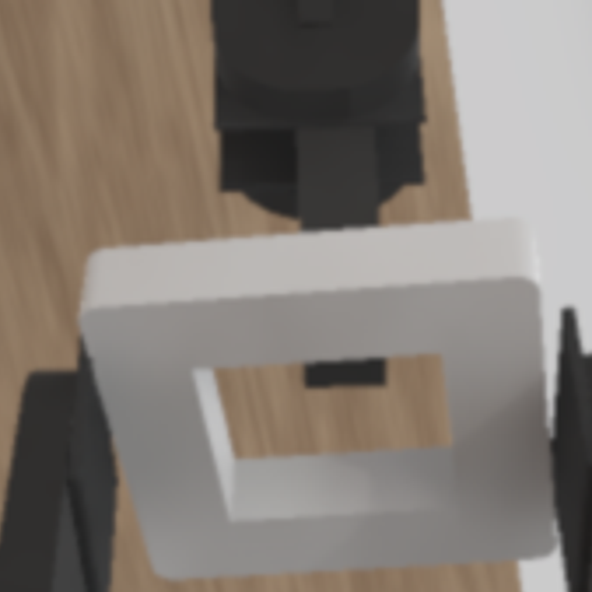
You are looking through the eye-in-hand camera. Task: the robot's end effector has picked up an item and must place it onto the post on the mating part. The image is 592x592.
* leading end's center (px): [331, 379]
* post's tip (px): [345, 361]
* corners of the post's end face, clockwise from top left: [301, 336], [387, 334], [387, 386], [304, 388]
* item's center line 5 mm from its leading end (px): [330, 428]
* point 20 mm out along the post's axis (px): [354, 576]
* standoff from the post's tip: 3 mm
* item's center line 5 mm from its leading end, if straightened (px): [333, 430]
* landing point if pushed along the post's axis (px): [330, 351]
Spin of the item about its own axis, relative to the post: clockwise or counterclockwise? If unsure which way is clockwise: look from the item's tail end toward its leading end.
counterclockwise
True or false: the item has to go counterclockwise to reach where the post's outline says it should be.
False.
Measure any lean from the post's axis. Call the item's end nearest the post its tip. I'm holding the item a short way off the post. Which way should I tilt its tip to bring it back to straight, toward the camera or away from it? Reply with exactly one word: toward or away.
toward
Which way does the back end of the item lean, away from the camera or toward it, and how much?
Toward the camera, 4 degrees.
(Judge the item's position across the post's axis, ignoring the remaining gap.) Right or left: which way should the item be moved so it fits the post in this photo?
right
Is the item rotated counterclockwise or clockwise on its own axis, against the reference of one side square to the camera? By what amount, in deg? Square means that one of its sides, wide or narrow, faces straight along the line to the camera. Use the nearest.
counterclockwise, 7 degrees
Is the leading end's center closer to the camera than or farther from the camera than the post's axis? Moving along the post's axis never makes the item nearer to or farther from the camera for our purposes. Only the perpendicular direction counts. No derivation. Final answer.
closer
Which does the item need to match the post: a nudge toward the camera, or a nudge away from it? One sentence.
It needs a nudge away from the camera.
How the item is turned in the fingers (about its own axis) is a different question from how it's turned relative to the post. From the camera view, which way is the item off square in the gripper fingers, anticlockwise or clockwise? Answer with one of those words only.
anticlockwise
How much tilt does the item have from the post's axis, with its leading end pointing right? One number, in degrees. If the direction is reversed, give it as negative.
2
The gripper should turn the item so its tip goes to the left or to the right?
So the tip goes to the left.
